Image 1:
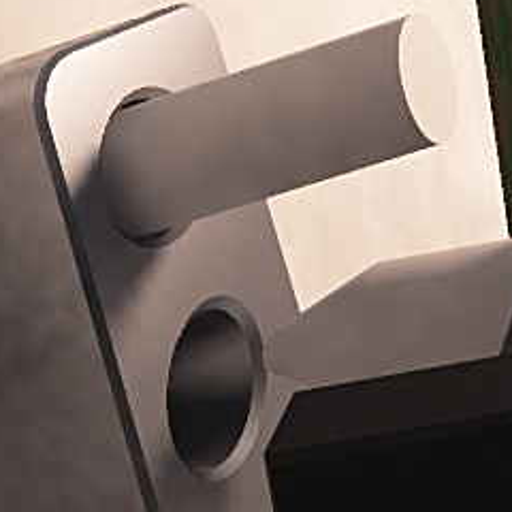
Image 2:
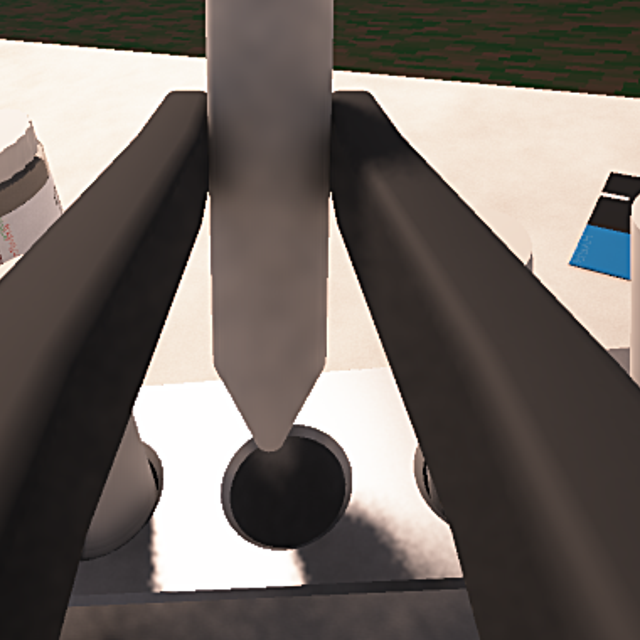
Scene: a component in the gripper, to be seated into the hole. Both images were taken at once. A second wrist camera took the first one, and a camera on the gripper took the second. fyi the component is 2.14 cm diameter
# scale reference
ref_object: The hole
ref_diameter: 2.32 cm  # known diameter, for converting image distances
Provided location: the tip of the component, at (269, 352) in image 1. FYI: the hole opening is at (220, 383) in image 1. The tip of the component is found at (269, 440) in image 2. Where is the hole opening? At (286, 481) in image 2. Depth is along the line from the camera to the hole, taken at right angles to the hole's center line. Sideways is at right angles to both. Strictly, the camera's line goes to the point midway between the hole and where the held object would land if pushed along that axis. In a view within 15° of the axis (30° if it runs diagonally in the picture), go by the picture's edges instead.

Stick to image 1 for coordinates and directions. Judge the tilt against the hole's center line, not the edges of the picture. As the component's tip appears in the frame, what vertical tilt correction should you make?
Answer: Tip tilted down

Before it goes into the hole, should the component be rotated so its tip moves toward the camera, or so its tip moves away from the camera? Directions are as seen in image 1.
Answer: It should be rotated so its tip moves away from the camera.

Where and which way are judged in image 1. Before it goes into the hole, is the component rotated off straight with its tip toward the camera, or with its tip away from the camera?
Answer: It's rotated with its tip toward the camera.

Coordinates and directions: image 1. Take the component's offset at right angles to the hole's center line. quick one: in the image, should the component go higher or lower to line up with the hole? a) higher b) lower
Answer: b

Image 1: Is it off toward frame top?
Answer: Yes
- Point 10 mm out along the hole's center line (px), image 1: (272, 368)
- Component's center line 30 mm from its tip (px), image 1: (441, 321)
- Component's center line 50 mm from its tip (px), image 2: (269, 206)
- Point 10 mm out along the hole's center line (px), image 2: (277, 444)
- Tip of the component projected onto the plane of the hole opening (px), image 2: (276, 473)
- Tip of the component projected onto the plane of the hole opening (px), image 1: (222, 365)

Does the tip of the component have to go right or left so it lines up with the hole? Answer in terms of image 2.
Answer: Right

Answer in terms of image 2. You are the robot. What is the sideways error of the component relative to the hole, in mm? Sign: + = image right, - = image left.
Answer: -1.4 mm
